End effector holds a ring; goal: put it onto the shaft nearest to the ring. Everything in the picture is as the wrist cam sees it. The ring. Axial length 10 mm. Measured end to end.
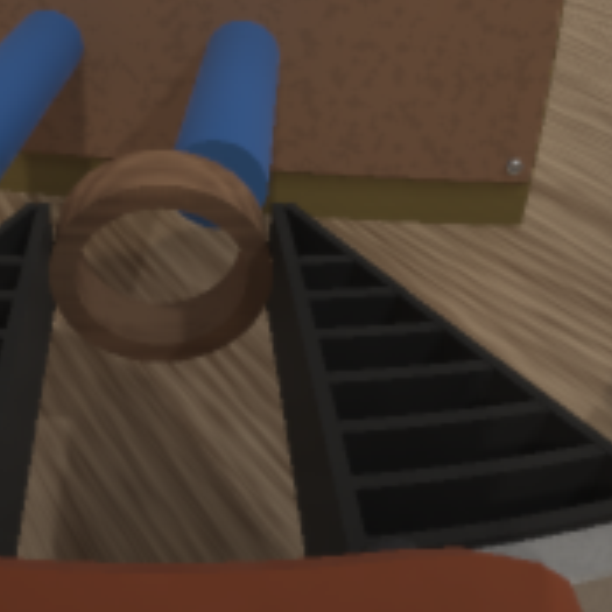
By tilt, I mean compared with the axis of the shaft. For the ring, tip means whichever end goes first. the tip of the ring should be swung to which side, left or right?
right

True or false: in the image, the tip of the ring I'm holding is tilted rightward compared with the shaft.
False

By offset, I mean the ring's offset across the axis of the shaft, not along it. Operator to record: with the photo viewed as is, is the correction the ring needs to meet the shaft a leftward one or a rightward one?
Rightward

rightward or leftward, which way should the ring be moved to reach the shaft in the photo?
rightward

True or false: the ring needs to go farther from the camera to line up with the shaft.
False

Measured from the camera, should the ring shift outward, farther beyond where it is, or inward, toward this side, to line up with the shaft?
Inward
